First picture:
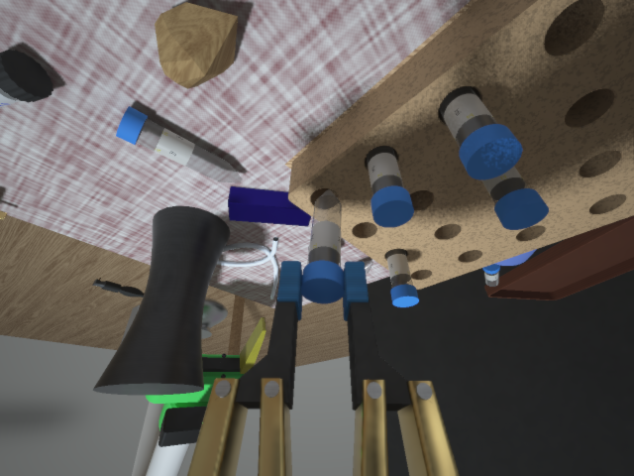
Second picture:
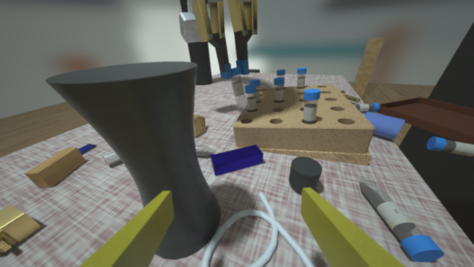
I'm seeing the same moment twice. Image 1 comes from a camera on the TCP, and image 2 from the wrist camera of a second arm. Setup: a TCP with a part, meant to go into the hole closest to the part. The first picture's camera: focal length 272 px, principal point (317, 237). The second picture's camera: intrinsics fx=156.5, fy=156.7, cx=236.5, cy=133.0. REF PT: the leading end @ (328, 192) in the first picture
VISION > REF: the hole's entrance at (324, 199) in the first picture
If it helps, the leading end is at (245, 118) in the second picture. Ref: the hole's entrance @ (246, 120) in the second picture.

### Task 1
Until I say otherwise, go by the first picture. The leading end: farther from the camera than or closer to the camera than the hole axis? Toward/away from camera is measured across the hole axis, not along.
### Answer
closer
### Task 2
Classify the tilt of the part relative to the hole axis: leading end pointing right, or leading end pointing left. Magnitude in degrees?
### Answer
right, 3 degrees
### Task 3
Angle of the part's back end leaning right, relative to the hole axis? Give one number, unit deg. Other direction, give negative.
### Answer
-3
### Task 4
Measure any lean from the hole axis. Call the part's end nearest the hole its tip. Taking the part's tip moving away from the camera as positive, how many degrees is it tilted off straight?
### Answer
8°
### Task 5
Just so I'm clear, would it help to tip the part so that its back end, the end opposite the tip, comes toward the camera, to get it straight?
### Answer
No
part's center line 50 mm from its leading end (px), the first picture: (324, 251)
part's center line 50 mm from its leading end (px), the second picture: (237, 85)
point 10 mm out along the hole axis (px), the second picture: (246, 114)
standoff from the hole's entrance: 1.5 mm
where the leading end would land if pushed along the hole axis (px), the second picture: (245, 118)
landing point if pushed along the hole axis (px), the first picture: (328, 190)
